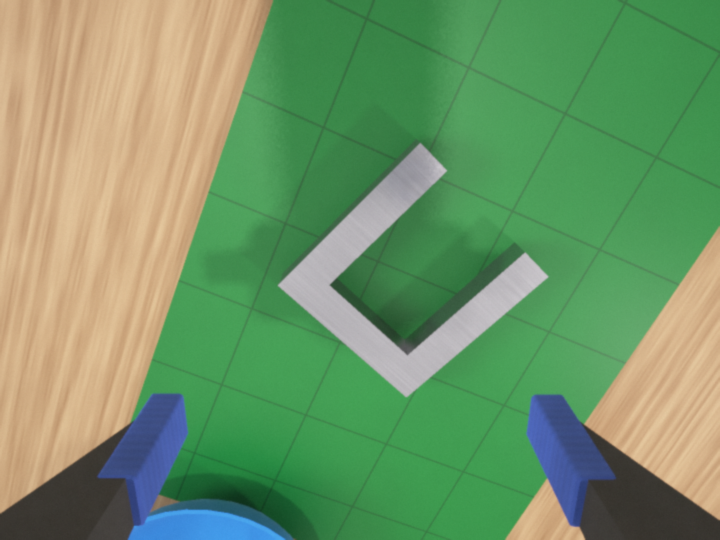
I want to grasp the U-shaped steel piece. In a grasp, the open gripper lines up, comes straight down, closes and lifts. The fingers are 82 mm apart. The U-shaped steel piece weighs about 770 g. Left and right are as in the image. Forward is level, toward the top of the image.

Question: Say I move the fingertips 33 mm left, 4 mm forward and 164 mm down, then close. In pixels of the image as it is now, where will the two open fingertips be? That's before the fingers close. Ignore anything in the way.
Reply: (218, 223) and (372, 224)

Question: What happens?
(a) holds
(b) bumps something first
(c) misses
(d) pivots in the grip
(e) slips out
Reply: b

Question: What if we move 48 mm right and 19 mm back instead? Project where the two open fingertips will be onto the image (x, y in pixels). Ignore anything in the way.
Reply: (386, 479) and (711, 480)

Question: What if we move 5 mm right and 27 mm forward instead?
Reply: (196, 309) and (565, 310)

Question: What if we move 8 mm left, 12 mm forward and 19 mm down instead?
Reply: (173, 333) and (482, 334)

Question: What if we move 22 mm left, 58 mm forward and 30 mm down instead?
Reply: (112, 150) and (433, 152)

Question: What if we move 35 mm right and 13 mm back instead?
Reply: (334, 457) and (664, 457)

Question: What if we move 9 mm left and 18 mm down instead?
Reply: (171, 375) and (473, 376)

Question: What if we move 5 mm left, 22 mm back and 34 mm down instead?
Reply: (212, 408) and (472, 409)

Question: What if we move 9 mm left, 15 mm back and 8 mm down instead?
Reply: (169, 444) and (480, 445)
